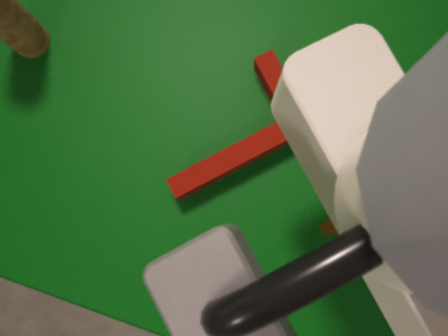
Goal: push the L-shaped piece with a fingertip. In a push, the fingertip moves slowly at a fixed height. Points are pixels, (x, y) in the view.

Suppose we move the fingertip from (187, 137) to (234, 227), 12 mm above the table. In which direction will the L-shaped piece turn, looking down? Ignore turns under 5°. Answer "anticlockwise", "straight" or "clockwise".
anticlockwise
